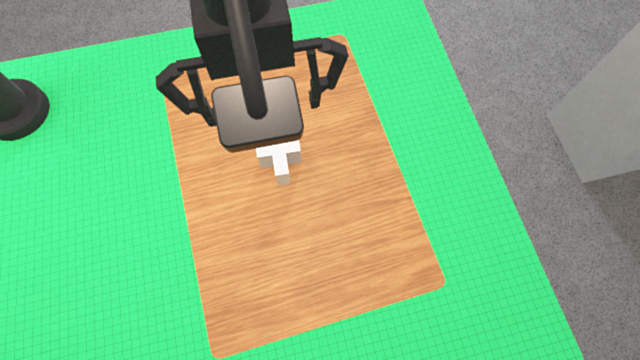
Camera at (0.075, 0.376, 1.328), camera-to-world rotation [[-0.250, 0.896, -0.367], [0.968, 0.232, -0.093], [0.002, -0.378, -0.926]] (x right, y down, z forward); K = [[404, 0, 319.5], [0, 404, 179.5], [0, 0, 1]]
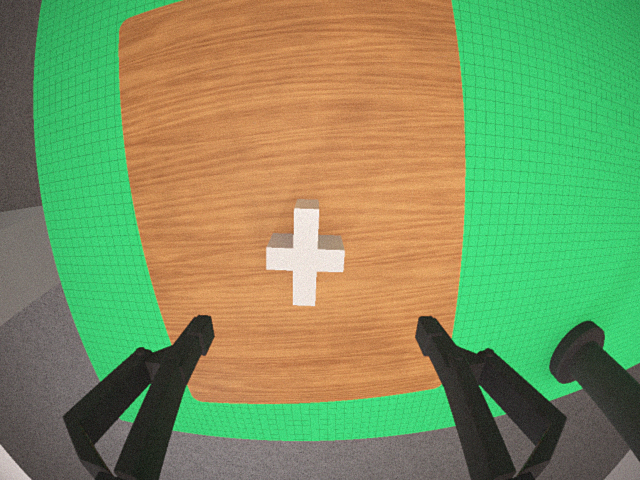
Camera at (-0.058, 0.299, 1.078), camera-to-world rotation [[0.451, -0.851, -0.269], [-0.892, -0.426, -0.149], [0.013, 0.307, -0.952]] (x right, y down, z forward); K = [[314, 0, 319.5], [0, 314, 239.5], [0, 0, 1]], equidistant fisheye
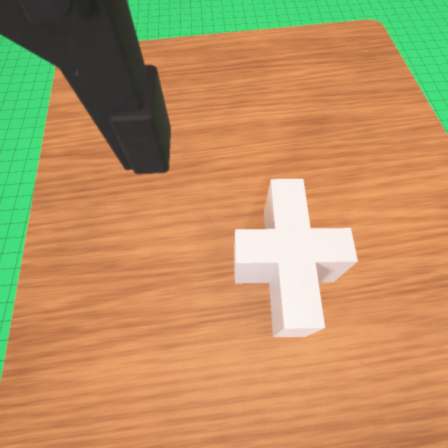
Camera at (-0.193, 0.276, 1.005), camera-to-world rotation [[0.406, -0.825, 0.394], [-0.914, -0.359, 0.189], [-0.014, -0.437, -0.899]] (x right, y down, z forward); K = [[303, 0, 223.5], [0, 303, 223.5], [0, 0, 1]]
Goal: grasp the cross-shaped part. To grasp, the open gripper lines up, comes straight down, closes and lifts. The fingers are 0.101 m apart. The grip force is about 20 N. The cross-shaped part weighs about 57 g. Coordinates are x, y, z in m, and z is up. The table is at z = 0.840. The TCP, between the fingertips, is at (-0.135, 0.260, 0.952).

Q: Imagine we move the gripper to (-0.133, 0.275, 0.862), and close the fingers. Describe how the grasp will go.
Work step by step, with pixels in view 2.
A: Open fingertips: (231, 249) and (367, 250)
Their height above the table: 0.022 m
Way in: clear.
The fingers overlap it by 0.013 m from their tips.
Width at the pads: 0.053 m
Once gripped, the pads press on it head-on.
Weight: about 57 g
Center of mass: (305, 251), 0.005 m horizontally from the middle of where it's gripped
The pads can hold that.
Answer: It's held firmly, and lifts cleanly.
